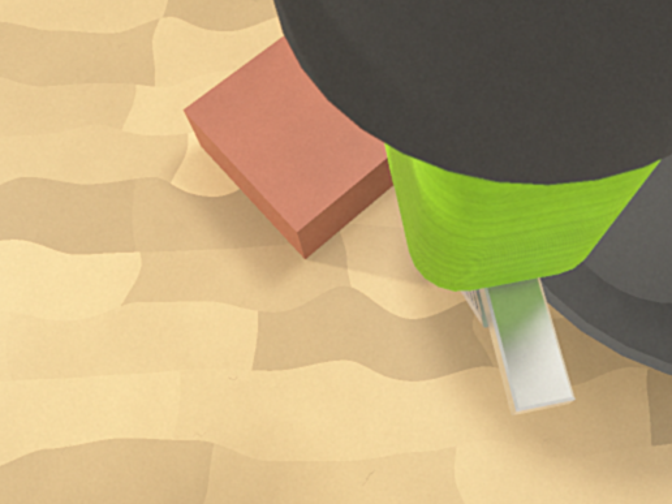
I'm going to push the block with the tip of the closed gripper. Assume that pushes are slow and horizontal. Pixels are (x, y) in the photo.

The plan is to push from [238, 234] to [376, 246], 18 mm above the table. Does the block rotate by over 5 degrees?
Yes
